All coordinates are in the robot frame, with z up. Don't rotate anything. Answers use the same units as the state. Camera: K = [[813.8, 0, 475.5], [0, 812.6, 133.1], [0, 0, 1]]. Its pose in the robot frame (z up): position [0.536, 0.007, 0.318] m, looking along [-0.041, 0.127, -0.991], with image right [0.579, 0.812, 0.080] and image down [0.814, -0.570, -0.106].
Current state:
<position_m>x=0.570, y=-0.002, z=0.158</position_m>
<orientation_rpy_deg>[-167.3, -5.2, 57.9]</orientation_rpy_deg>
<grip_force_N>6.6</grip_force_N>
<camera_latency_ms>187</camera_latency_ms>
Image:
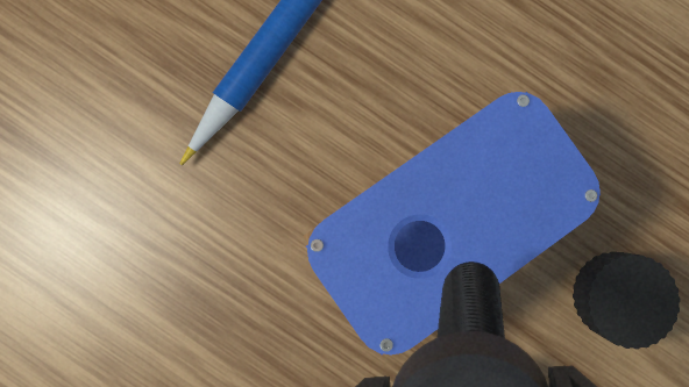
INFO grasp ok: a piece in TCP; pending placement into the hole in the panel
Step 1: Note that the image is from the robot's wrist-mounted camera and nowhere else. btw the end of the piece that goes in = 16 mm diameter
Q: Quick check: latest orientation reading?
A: [-167.3, -5.2, 57.9]
